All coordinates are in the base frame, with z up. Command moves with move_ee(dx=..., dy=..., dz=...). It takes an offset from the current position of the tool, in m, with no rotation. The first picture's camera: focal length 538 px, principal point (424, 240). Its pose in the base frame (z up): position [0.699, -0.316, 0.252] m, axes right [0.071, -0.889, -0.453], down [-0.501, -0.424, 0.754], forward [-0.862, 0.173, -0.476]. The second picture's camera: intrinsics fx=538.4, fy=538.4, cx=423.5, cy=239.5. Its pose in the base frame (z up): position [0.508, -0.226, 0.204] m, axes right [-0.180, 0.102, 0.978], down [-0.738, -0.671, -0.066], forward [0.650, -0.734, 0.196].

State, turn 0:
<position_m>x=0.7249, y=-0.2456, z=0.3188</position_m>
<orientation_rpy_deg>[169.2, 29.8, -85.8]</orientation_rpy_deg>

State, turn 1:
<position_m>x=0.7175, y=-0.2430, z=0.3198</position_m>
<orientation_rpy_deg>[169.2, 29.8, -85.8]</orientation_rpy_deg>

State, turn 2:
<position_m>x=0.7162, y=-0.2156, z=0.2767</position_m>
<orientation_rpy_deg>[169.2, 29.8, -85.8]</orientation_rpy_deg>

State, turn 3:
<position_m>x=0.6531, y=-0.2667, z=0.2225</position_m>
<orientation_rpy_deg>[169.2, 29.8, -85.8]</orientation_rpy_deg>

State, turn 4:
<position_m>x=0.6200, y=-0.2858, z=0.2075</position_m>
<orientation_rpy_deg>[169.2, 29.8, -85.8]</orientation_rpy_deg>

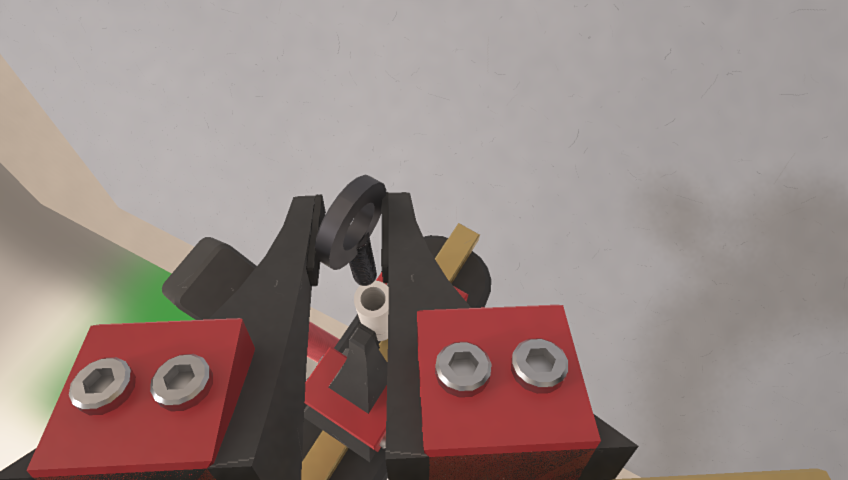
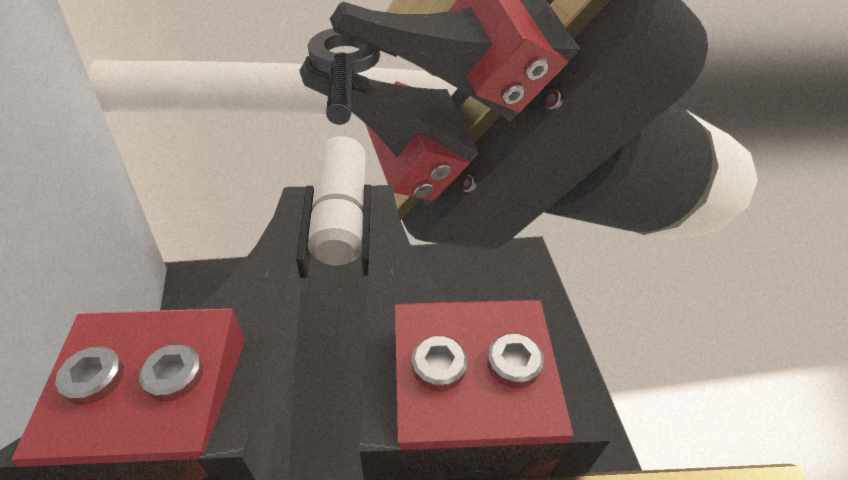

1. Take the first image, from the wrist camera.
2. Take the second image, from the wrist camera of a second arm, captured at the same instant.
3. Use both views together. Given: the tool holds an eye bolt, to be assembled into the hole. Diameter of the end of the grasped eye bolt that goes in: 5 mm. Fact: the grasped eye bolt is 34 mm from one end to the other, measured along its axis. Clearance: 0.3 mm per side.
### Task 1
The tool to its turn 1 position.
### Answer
move_ee(dx=0.0975, dy=0.0428, dz=0.1123)
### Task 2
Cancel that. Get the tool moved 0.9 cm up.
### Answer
move_ee(dx=0.0000, dy=0.0000, dz=0.0090)
